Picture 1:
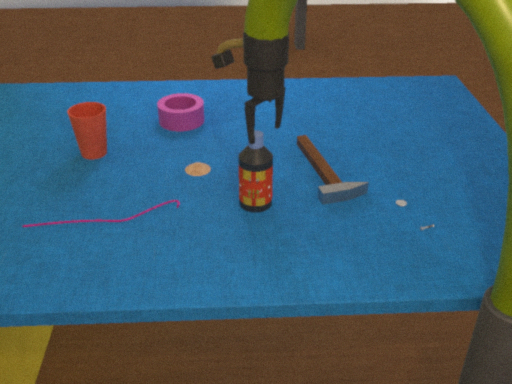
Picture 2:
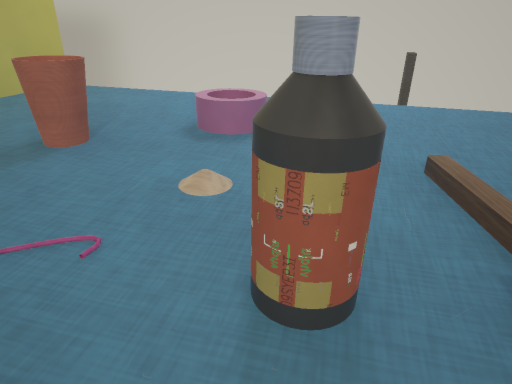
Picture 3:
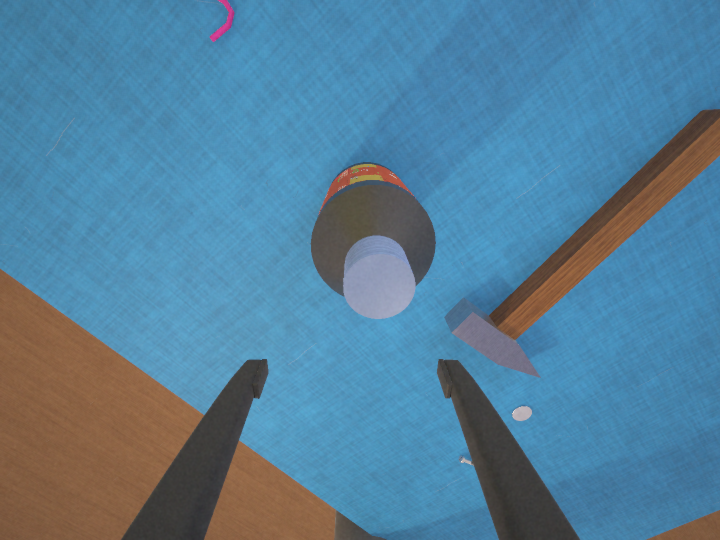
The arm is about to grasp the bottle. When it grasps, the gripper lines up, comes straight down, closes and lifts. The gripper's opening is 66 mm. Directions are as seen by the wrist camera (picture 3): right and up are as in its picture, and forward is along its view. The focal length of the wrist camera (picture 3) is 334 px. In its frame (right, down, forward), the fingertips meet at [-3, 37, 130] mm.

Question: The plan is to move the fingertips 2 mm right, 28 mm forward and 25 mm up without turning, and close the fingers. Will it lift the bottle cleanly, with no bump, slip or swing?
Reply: No.
